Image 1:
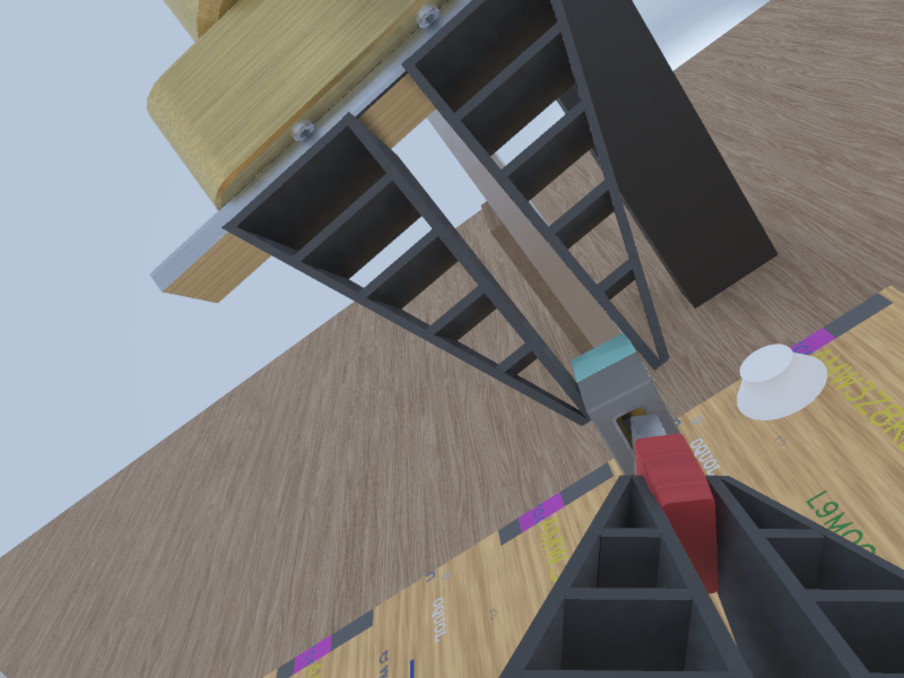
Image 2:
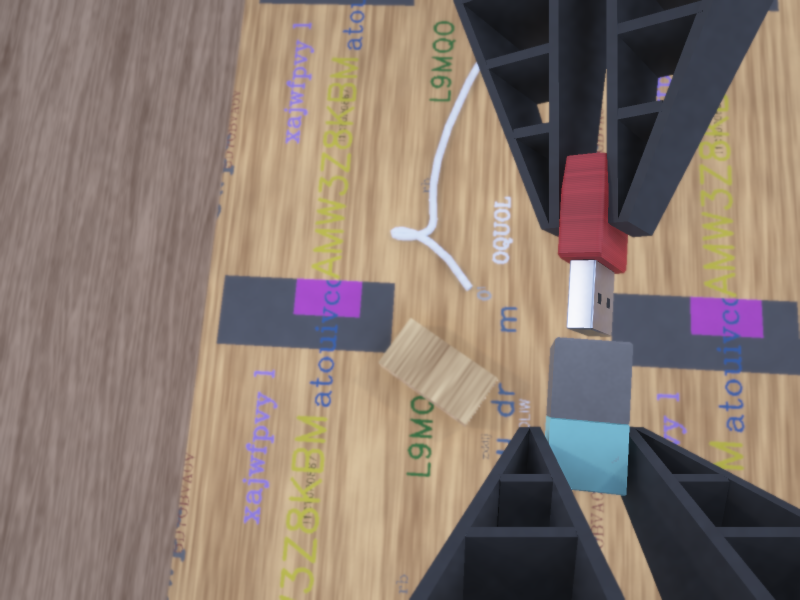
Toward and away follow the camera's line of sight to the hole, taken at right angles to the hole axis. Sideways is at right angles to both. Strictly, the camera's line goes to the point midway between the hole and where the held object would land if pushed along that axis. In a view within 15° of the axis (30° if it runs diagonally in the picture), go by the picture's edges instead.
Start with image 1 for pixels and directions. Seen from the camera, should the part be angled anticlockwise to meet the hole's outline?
Yes
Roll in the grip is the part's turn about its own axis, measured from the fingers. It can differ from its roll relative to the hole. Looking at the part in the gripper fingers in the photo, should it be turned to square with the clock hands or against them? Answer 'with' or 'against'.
with
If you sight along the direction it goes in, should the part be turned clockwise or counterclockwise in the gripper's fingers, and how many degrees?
Clockwise, 8.1 degrees
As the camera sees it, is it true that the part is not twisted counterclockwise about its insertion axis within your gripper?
No
